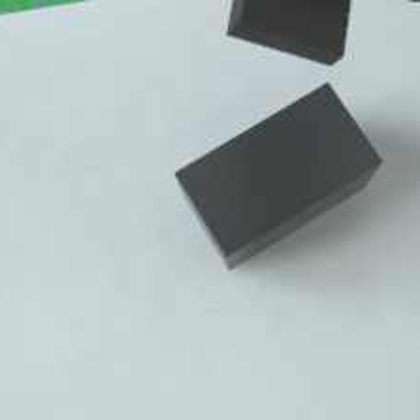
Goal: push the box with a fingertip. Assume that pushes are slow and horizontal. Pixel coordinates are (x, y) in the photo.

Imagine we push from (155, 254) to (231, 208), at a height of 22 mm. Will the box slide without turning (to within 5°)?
Yes.
